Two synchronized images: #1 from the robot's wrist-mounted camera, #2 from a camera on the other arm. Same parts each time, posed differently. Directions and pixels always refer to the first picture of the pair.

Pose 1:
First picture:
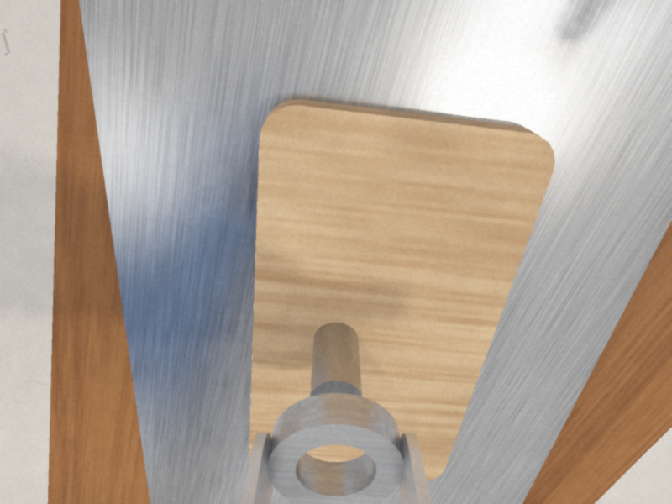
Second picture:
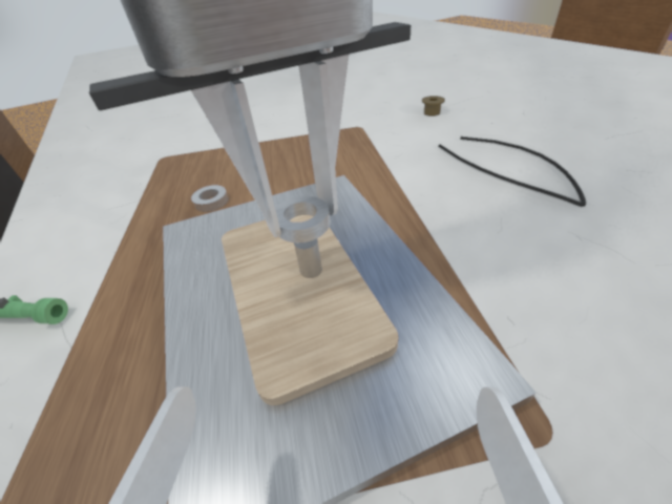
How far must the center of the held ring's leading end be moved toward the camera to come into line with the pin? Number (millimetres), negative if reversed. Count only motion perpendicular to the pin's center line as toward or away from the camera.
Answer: 0
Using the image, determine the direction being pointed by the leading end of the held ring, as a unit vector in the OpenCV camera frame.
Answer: [0.00, -0.48, 0.88]

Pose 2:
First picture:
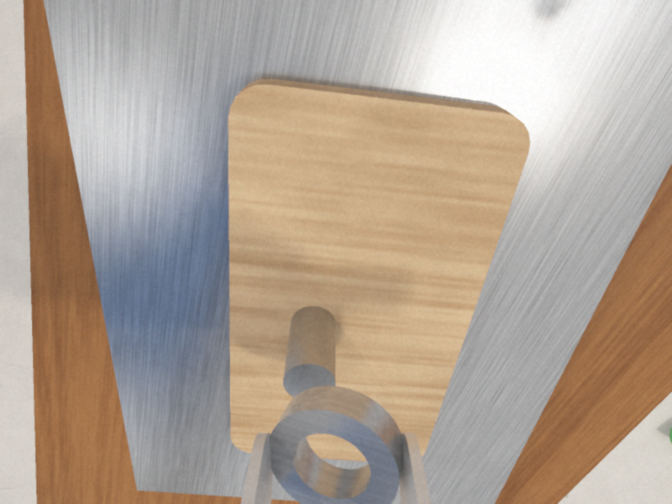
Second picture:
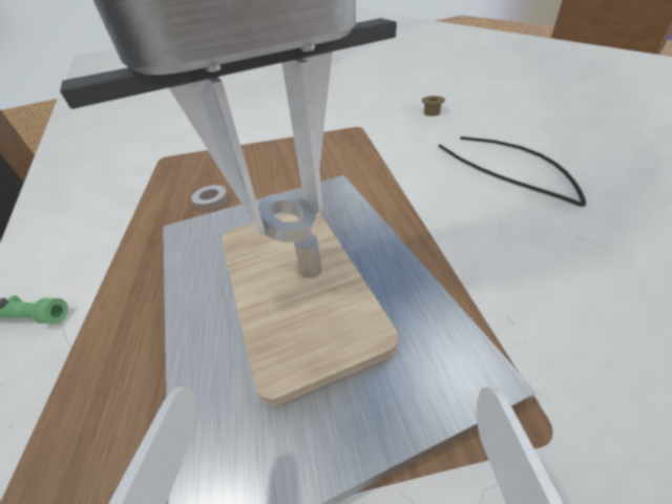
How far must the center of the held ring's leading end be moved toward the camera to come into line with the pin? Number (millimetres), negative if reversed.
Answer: 3
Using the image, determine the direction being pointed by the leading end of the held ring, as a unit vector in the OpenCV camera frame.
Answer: [0.27, -0.33, 0.90]

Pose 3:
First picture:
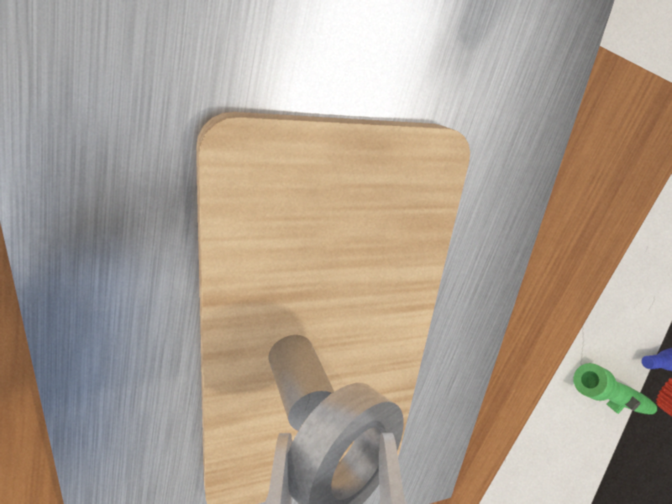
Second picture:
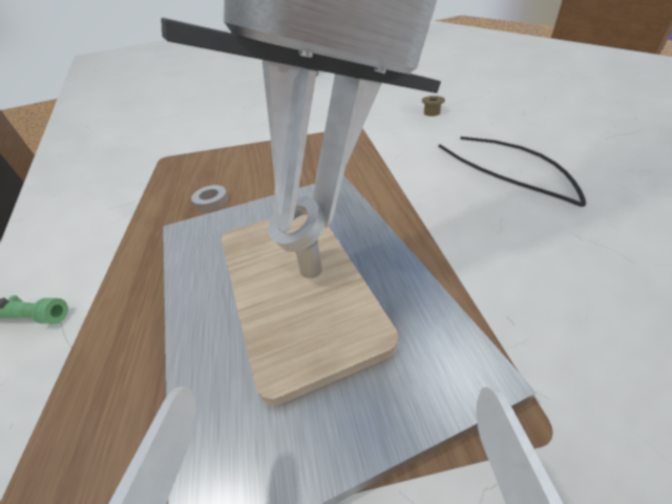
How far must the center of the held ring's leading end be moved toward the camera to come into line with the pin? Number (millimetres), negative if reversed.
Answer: 0
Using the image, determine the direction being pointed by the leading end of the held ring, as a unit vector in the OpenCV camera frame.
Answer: [-0.68, -0.31, 0.66]

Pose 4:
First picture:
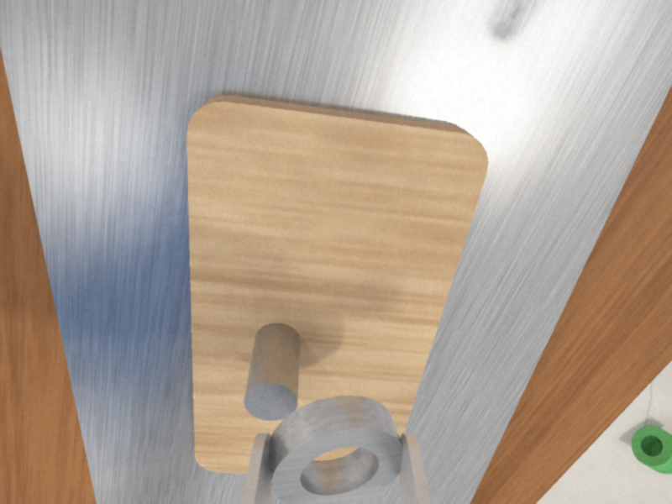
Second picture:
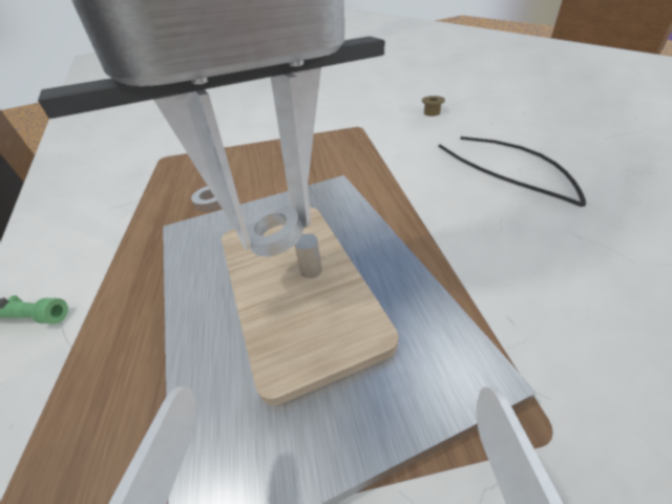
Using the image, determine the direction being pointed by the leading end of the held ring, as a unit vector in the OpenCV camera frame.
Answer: [-0.20, -0.54, 0.82]

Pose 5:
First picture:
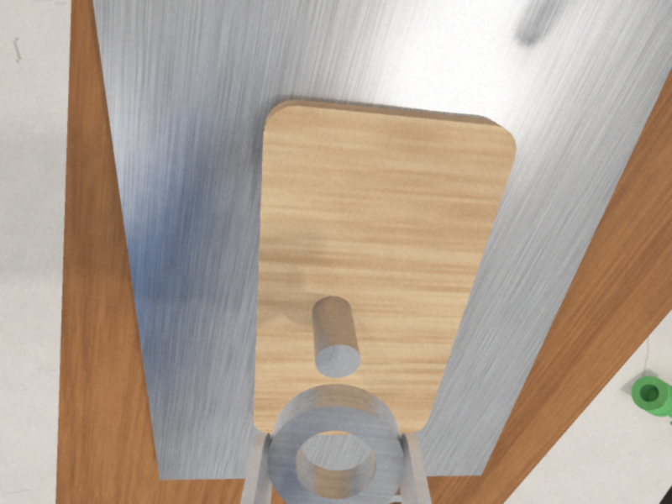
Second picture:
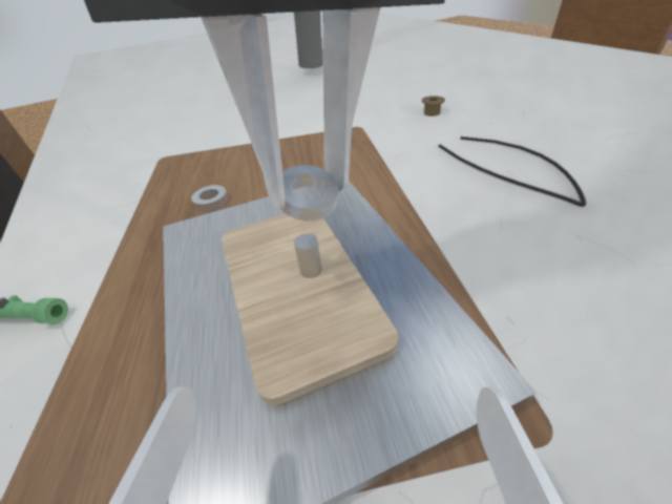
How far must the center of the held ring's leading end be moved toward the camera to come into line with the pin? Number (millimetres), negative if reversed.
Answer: -5
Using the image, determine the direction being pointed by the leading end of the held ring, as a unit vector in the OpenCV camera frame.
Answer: [0.02, -0.26, 0.96]

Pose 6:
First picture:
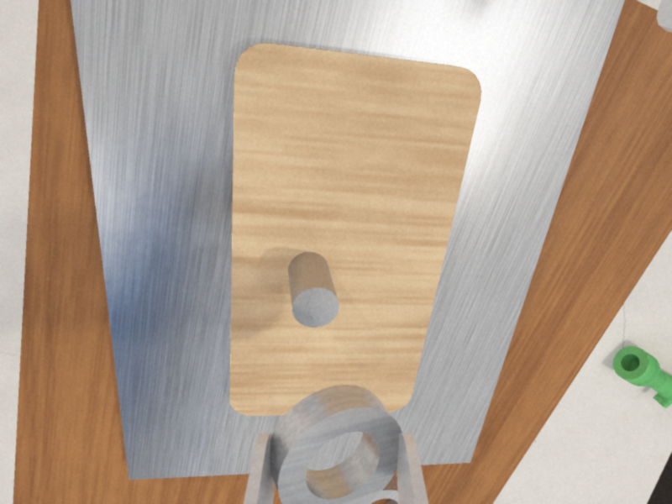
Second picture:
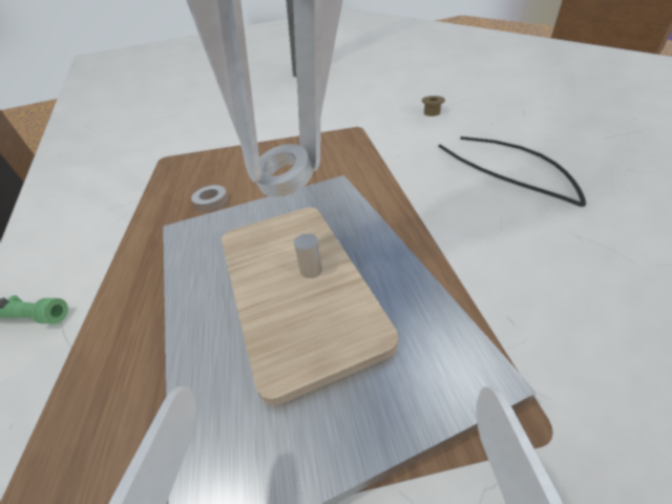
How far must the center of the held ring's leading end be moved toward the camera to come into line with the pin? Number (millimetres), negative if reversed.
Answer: 15
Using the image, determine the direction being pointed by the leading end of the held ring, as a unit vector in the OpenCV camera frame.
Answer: [-0.39, -0.32, 0.87]
